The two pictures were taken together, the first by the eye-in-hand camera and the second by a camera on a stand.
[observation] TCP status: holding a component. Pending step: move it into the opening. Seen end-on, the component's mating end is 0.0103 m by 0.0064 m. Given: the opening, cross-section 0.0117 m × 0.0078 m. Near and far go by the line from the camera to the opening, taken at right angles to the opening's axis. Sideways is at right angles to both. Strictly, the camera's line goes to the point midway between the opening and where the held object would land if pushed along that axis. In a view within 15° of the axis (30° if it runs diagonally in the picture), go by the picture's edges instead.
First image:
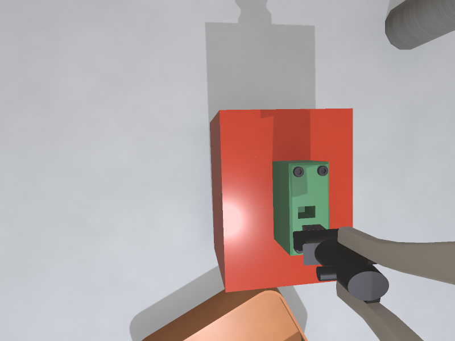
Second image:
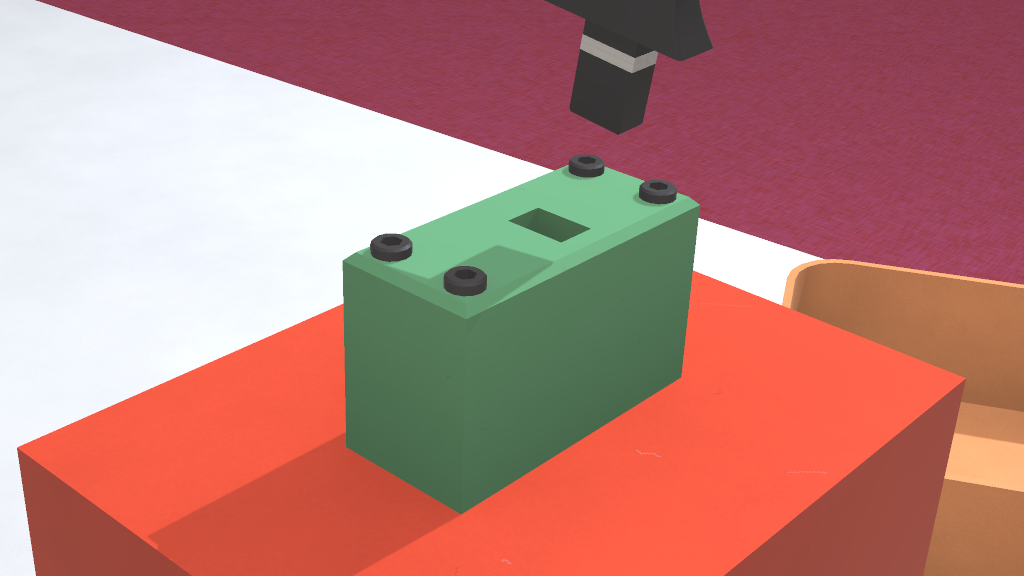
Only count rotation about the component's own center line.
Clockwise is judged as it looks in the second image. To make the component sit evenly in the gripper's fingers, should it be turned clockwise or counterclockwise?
Clockwise
